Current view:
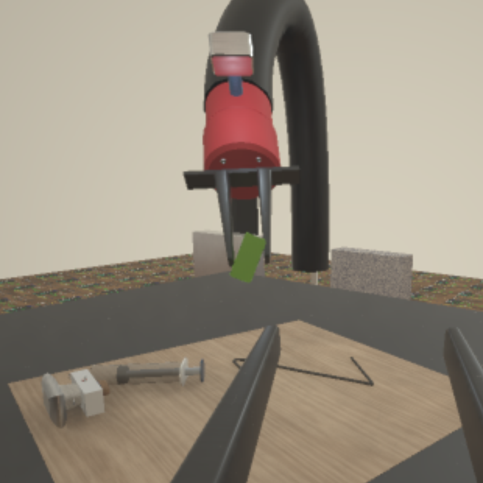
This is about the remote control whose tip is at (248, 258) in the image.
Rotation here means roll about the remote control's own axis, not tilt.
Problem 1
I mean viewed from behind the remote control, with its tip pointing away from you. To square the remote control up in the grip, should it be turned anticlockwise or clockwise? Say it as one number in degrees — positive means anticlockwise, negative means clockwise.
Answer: -26
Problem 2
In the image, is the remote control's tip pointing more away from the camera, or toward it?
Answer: Toward
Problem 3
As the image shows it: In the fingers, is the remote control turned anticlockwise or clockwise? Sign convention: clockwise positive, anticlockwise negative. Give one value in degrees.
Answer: 26
